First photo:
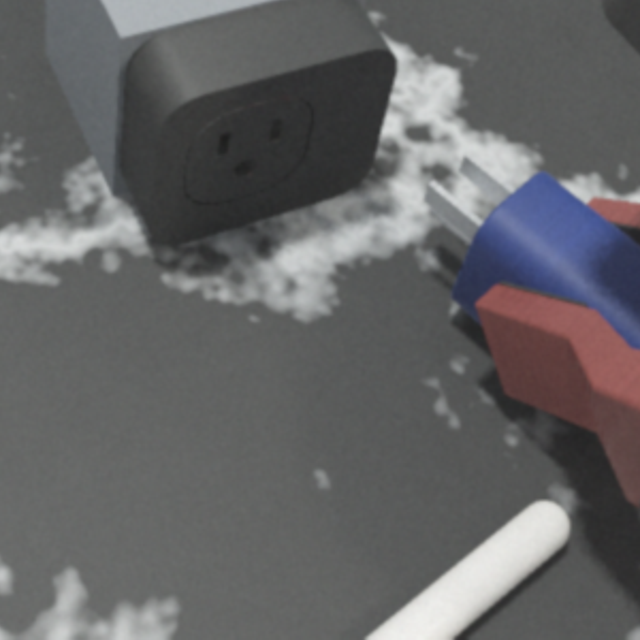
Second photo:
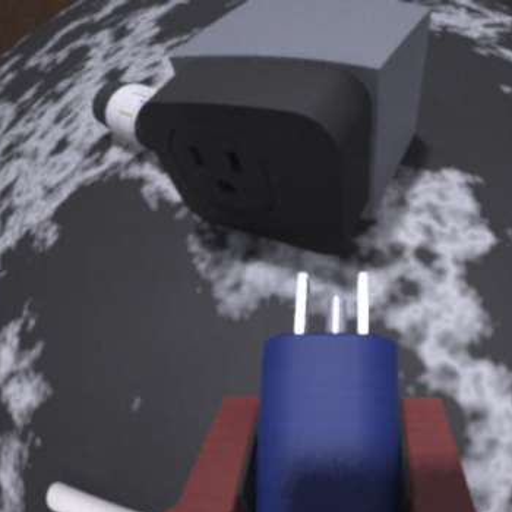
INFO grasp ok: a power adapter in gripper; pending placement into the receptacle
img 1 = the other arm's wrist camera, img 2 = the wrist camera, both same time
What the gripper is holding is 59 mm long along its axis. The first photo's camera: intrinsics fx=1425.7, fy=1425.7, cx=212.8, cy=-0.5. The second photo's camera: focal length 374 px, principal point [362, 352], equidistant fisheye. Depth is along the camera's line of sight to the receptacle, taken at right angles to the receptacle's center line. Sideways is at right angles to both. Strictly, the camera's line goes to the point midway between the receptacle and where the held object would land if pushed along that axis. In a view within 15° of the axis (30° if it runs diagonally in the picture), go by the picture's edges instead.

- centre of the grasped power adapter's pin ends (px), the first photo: [440, 188]
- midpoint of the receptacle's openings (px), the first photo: [248, 152]
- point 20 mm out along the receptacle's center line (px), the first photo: [286, 221]
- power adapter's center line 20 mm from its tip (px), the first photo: [508, 245]
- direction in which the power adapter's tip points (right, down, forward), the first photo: [-0.69, -0.57, 0.45]
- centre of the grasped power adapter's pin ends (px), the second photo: [335, 288]
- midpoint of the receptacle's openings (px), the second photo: [220, 173]
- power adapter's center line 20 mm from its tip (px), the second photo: [333, 374]
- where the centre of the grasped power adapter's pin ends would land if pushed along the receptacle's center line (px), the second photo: [363, 227]
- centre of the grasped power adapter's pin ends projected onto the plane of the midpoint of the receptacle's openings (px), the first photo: [401, 129]

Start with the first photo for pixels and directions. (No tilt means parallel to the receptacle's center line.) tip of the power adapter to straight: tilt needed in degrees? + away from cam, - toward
+11.1°

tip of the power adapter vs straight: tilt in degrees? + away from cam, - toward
-11.1°

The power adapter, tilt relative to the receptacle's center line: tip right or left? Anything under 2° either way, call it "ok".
left

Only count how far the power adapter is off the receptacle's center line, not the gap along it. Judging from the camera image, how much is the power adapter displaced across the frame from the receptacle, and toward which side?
32.8 mm toward the right

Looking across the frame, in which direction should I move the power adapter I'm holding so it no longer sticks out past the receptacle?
To the left.

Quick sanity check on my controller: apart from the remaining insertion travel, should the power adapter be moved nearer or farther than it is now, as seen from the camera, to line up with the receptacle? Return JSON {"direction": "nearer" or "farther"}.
{"direction": "nearer"}

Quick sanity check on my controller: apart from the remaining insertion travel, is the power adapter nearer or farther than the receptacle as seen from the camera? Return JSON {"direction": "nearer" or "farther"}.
{"direction": "farther"}

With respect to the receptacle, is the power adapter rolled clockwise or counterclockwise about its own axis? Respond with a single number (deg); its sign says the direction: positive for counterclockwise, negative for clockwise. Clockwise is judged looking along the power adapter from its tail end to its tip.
0.0
